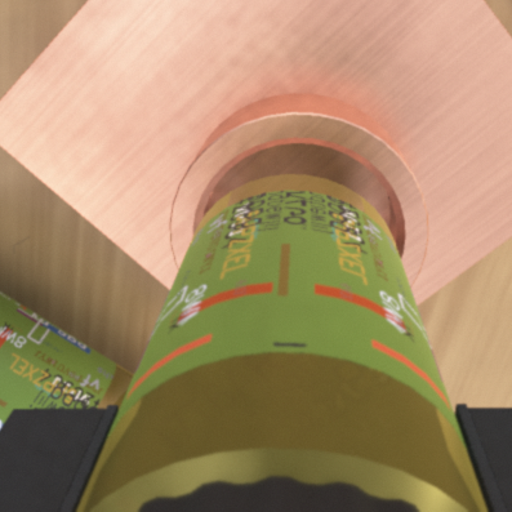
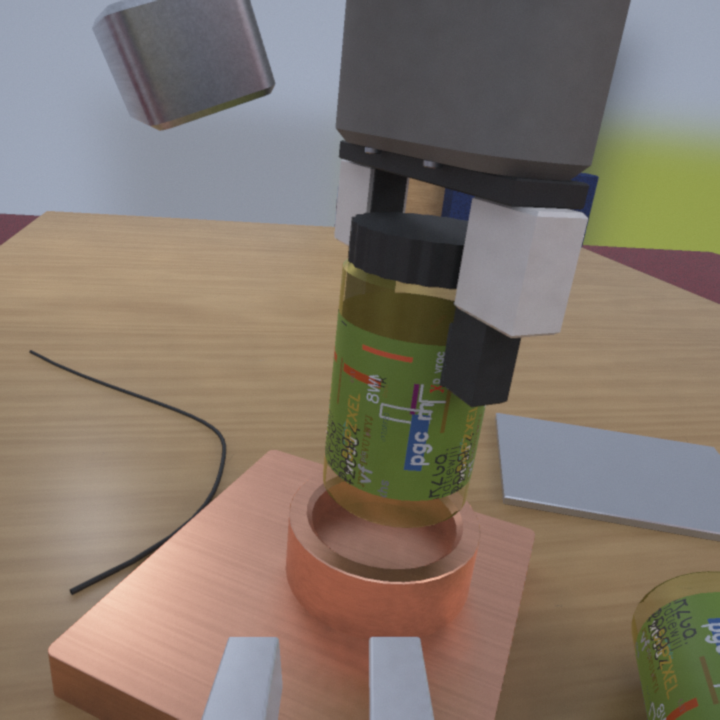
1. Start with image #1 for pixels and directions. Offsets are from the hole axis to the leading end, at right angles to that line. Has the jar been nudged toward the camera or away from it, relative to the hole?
Away from it

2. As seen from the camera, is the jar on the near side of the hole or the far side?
far

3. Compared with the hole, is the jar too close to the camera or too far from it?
Too far

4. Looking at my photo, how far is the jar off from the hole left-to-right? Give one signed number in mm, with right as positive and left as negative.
-1.3 mm

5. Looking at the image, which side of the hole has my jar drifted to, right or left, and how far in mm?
Left, 1.3 mm

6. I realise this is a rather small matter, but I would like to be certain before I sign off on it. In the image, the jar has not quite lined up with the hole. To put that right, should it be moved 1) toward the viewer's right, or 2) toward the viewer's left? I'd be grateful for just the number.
1
